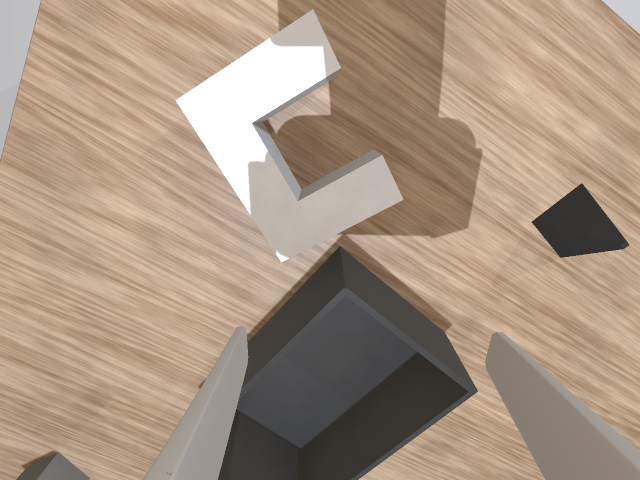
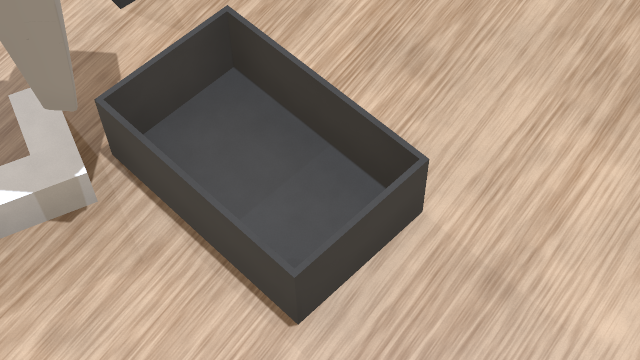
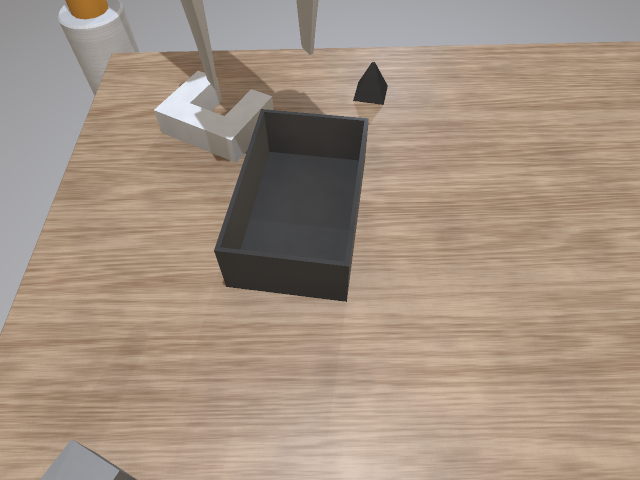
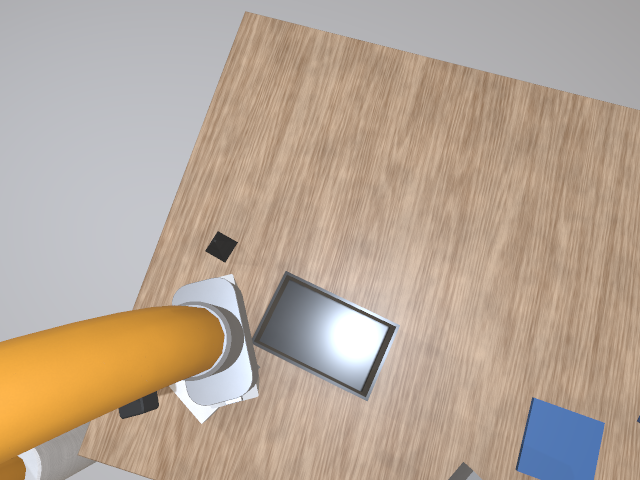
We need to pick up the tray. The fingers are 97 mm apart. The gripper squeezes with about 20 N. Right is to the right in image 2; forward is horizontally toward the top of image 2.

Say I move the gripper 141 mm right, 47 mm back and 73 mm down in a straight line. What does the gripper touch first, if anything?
The tray
